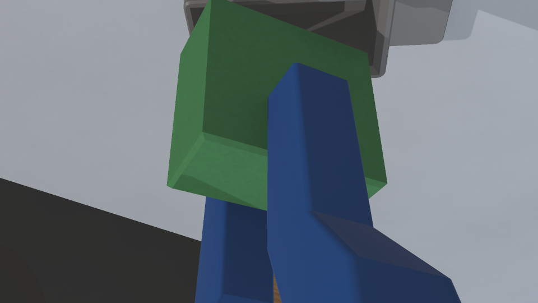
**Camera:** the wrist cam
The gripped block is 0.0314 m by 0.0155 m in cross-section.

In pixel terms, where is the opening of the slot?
[290, 43]

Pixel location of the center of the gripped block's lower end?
[273, 50]

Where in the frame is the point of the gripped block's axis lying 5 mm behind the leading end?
[274, 70]

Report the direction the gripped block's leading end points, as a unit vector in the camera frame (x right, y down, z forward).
[-0.01, -0.81, 0.58]

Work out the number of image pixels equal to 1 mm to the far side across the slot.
3.9

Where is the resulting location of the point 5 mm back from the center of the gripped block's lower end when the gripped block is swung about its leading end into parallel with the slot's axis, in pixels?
[274, 70]

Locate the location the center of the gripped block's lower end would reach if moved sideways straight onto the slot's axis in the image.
[290, 50]

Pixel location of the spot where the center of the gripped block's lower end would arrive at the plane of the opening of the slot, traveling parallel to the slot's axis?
[273, 43]

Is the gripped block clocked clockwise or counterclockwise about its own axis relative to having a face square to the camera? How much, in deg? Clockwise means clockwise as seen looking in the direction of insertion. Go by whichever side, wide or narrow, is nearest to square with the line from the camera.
28 deg clockwise

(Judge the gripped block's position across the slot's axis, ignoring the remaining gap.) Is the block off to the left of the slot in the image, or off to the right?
It's off to the left.

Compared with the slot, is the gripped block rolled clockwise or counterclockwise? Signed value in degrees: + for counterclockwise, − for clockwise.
-30

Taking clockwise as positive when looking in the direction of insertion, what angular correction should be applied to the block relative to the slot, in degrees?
-30°
